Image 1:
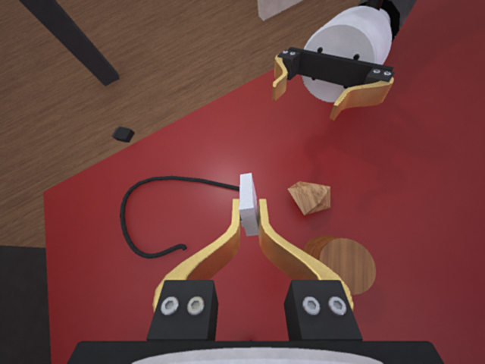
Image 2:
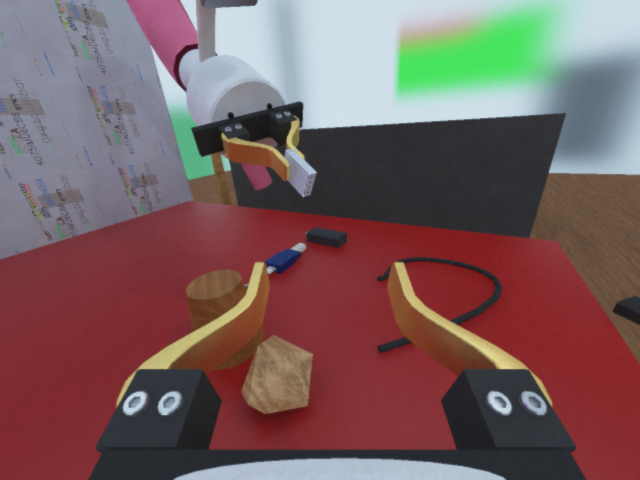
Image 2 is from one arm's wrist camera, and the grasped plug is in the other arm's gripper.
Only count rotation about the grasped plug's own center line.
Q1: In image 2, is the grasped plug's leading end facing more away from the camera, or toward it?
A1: toward
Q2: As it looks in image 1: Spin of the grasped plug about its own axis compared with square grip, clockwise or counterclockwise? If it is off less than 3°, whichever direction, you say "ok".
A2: counterclockwise
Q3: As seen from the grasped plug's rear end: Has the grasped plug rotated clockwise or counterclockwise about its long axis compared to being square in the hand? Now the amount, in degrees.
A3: counterclockwise, 11°
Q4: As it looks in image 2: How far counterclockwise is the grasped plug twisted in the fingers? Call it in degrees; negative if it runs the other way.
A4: -11
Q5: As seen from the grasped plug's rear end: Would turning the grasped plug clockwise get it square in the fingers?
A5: yes
